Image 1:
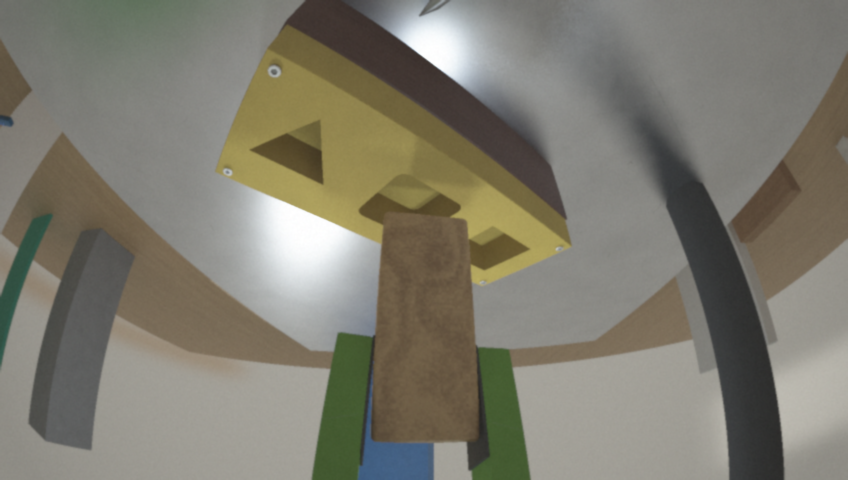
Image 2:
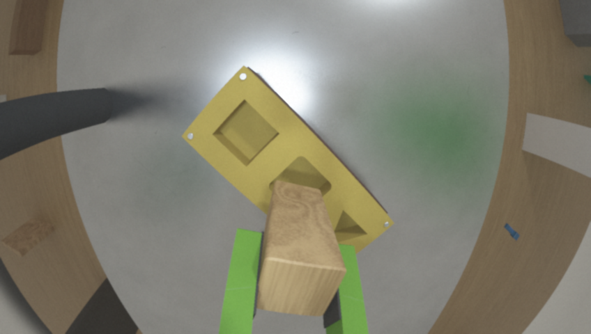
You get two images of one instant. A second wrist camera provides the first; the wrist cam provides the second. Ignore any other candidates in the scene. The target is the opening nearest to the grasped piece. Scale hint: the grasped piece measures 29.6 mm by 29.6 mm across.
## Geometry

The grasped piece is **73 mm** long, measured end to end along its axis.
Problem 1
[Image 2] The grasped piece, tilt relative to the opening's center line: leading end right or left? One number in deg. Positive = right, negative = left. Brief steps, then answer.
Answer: Leading end at [292, 205]
50 mm back along its center line: [295, 254]
If it were straight, that would be at [295, 254]
The difference has a component of 0.0 px left
At about 2.21 px/mm, that's 0.0 / 2.21 = 0.0 mm
Its rear end leans asin(0.0 / 50) = 0° that way
Answer: 0
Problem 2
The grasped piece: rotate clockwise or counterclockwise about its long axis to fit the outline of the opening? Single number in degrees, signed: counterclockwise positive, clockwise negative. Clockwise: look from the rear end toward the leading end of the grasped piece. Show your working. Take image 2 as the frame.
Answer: Across its leading end, its midline runs from [271, 200] to [313, 209]
Matched to the opening, that would run from [277, 190] to [307, 218]
So it's rolled about 32° counterclockwise
Answer: -32
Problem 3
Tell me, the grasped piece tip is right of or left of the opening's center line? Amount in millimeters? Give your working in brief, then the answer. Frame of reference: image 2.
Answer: Leading end at [292, 205], opening at [300, 186]
Gap along the axis ≈ 17.5 mm
Pushed straight in, it lands at [292, 194]
Its miss has a component of 8.8 px left
Scale that way ≈ 1.42 px/mm
Offset = 8.8 / 1.42 = 6.2 mm
Answer: left, 6.2 mm
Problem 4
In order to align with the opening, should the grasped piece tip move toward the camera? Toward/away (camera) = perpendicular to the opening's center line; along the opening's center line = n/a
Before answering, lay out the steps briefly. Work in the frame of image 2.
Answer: Image 2: leading end at [292, 205], opening at [300, 186]
Image 1: leading end at [420, 236], opening at [409, 209]
Let g be the gap along the axis, d the offset away from image 2's camera, and s the offset to the right in image 2
s ≈ -6.2 mm
In image 2 it looks 11.1 mm out along the axis: 0.38 g + 0.92 d + 0.05 s = 11.1
In image 1 it looks 10.1 mm out along the axis: 0.8 g - 0.59 d + 0.14 s = 10.1
Solving: g = 17.5 mm, d = 5.2 mm
Answer: yes
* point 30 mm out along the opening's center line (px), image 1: [407, 272]
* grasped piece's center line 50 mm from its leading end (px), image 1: [419, 368]
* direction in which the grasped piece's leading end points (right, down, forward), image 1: [0.00, -0.85, 0.53]
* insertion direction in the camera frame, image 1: [0.00, -0.85, 0.53]
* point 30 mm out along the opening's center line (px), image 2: [303, 206]
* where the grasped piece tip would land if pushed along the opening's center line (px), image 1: [421, 200]
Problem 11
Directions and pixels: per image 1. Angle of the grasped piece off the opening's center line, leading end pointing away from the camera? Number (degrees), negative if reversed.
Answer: 0
